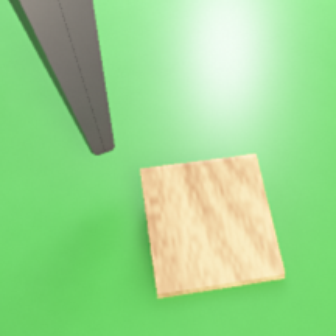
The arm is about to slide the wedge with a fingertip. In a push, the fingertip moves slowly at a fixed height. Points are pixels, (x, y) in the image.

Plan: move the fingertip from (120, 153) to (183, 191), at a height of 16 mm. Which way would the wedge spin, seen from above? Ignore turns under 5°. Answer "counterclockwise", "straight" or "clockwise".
counterclockwise
